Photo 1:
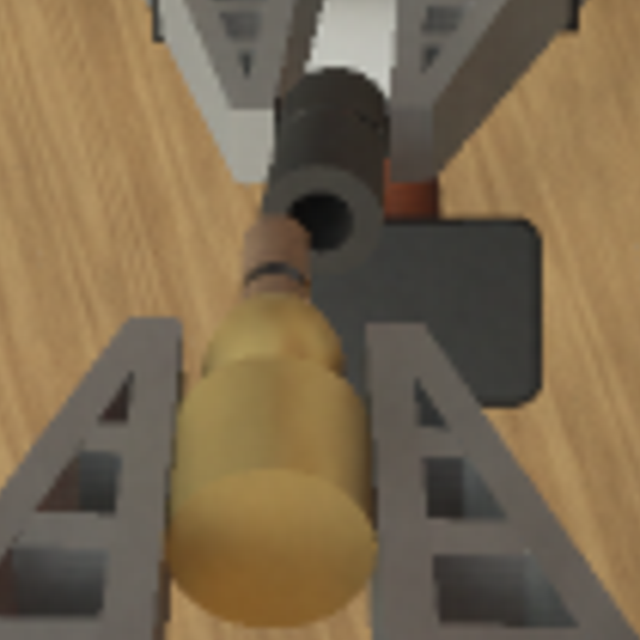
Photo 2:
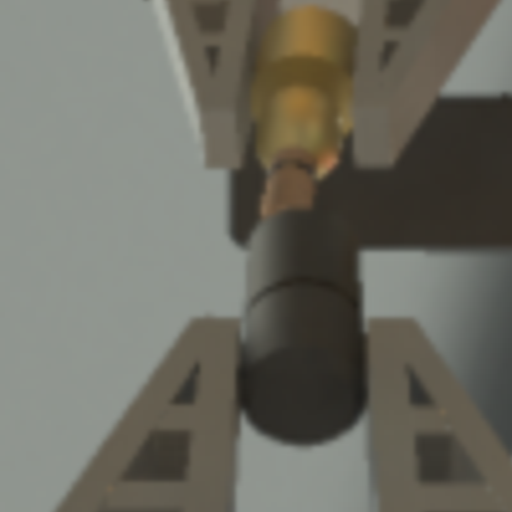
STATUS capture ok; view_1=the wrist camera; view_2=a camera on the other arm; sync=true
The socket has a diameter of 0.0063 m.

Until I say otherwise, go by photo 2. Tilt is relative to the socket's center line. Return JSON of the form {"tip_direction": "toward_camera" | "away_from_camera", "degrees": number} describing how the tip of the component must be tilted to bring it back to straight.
{"tip_direction": "toward_camera", "degrees": 4}
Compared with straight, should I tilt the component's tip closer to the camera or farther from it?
Closer to the camera.
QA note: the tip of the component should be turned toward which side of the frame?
Right
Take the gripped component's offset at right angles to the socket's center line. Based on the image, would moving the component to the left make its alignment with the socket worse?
Yes
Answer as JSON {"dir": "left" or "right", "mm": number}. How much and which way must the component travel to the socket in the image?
{"dir": "right", "mm": 2.1}
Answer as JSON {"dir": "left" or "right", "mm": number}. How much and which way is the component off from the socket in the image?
{"dir": "left", "mm": 2.1}
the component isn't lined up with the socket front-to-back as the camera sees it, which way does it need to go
forward, toward the camera
